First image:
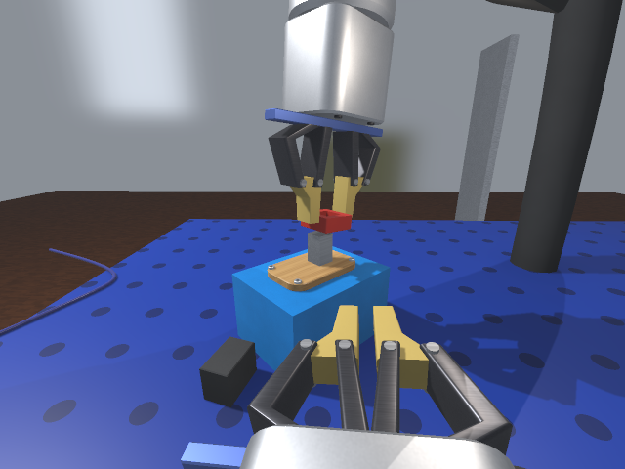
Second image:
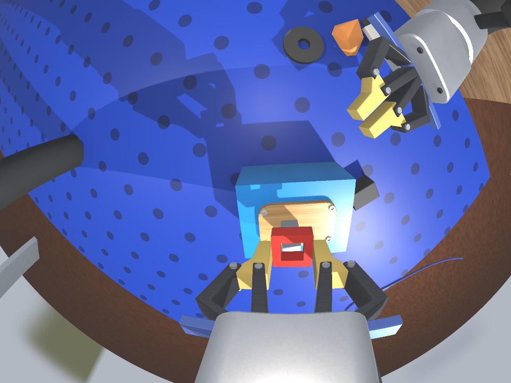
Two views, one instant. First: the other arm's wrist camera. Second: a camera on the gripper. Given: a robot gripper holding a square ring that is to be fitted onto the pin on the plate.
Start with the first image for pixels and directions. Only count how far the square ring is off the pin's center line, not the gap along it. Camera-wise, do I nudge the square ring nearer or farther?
farther

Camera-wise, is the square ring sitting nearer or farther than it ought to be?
nearer

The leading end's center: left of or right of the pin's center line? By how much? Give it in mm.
Right, 4 mm

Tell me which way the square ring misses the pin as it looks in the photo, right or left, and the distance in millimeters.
Right, 4 millimeters

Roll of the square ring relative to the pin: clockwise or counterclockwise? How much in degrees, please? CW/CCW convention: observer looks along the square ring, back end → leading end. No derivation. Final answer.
Counterclockwise, 1.0°

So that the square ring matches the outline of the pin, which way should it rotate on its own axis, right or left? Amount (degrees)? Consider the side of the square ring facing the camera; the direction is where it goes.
Left, 1.0°

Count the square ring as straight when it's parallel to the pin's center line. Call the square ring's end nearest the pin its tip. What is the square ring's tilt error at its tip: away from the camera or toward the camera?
The tip is off by 3.8° toward the camera.

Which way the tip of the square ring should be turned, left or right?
It should be turned to the right.
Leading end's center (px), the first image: (325, 227)
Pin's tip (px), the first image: (320, 233)
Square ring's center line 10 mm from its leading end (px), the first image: (326, 214)
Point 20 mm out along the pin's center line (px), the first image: (320, 208)
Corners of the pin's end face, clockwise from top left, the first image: (307, 232), (320, 229), (332, 233), (319, 237)
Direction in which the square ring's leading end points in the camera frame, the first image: [-0.06, 0.96, 0.26]
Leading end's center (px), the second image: (292, 242)
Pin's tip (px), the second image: (291, 244)
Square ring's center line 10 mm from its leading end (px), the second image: (292, 251)
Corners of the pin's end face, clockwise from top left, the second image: (282, 237), (301, 236), (300, 250), (282, 251)
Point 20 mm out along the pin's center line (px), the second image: (294, 261)
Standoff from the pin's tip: 6 mm
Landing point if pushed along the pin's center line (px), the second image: (291, 238)
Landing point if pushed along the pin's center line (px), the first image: (325, 234)
